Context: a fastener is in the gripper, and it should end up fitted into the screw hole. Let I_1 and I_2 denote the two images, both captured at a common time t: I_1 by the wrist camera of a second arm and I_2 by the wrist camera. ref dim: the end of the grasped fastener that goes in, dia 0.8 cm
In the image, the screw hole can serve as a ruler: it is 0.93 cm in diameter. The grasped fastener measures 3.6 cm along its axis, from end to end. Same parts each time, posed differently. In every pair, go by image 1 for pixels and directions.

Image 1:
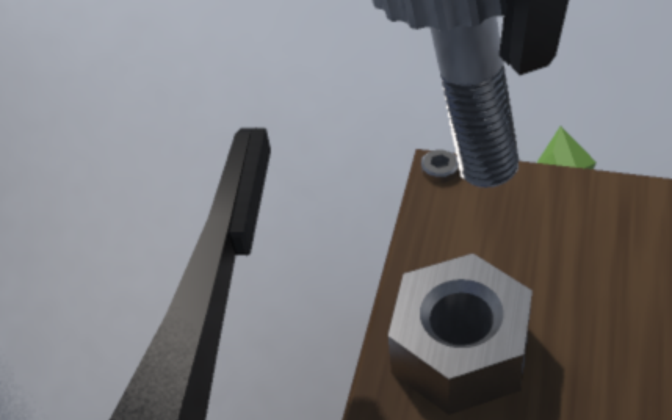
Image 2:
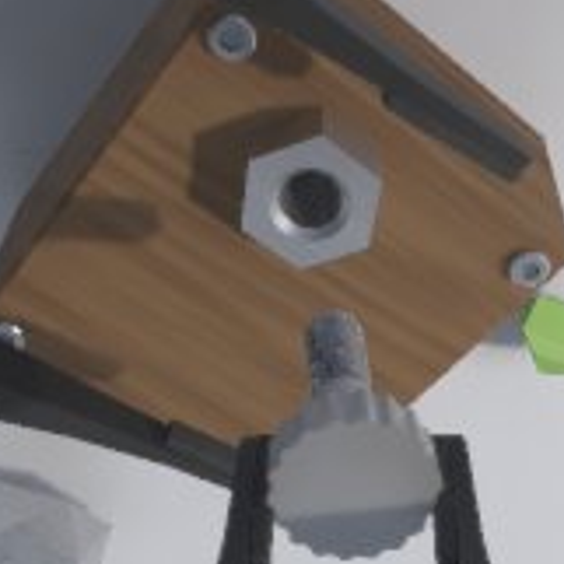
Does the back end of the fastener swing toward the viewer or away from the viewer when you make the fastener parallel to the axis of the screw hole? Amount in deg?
0 degrees

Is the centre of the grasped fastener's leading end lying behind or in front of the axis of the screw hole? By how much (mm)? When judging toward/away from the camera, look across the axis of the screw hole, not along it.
Behind, 6 mm

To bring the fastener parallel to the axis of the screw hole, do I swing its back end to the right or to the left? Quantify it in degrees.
Right, 9 degrees

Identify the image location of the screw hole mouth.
(461, 312)

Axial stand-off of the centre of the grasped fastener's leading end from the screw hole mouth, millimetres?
24 mm

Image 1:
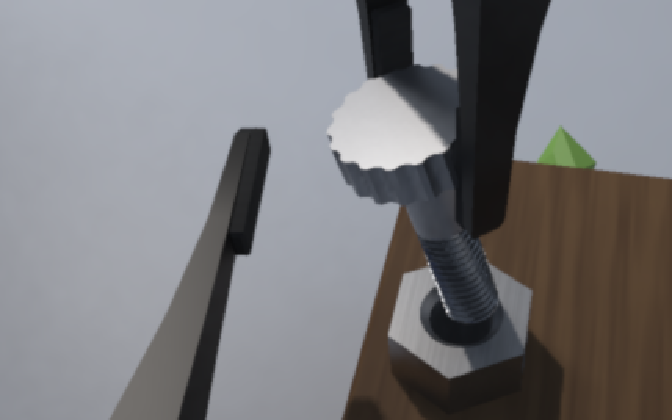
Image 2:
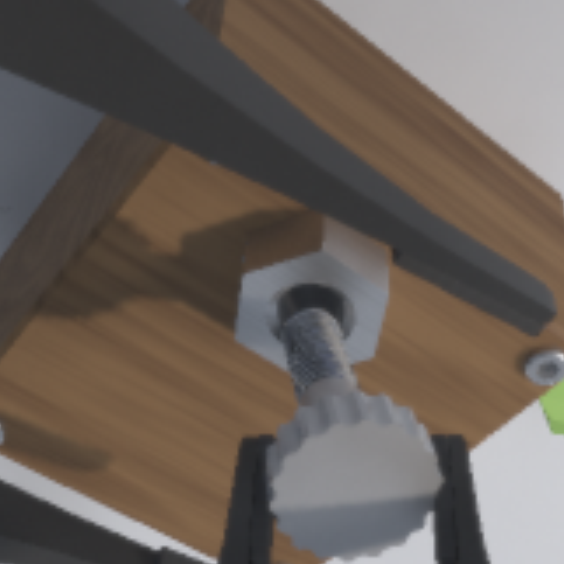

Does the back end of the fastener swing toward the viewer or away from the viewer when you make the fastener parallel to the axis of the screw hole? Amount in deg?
Toward, 3 degrees

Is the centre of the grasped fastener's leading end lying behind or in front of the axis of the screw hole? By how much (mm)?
Behind, 1 mm

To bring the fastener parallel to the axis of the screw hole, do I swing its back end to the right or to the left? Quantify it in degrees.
Right, 14 degrees

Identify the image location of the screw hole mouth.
(461, 312)

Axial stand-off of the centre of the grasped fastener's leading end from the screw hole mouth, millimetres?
1 mm
